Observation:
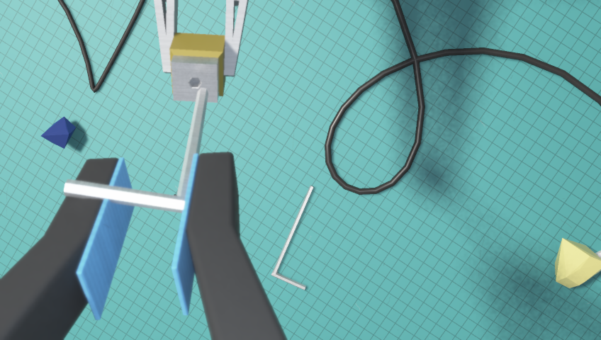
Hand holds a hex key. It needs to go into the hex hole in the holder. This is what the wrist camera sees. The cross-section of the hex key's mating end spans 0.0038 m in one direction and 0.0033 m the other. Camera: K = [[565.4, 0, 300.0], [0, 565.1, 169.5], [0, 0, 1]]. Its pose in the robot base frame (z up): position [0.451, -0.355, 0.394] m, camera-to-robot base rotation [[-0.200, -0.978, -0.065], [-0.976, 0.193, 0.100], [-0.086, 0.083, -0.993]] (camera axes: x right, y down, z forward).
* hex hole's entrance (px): [194, 82]
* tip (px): [203, 92]
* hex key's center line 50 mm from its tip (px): [191, 156]
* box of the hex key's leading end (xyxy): [197, 87, 208, 96]
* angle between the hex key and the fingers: 9°
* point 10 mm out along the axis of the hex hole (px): [191, 96]
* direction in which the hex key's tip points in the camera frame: [-0.09, -0.47, 0.88]
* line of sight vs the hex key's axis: 21°
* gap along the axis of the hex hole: 7 mm
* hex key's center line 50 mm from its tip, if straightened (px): [185, 179]

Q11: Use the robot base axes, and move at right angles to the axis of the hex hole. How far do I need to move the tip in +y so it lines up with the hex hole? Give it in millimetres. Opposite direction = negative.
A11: 4

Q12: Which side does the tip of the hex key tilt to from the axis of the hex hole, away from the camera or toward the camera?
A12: away

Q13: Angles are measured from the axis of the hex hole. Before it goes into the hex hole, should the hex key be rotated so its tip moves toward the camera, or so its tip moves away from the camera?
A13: It should be rotated so its tip moves toward the camera.

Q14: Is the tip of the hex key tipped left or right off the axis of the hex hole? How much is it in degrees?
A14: 0°

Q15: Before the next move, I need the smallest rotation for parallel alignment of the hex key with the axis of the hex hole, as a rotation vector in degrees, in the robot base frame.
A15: [-4, -8, -3]

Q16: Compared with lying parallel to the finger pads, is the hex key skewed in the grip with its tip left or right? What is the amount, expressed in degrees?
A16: left, 3°

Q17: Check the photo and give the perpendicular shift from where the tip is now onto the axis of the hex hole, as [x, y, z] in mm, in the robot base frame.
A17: [0.7, 3.6, 0.4]

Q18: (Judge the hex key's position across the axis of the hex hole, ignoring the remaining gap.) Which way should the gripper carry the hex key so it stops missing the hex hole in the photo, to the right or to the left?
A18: It should carry it to the left.

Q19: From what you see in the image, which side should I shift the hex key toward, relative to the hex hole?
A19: The left

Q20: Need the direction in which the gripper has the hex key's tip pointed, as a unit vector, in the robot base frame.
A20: [0.42, 0.08, -0.90]

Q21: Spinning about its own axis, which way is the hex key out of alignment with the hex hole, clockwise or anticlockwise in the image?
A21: It's out clockwise.

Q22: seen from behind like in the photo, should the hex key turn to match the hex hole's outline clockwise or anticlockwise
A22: anticlockwise
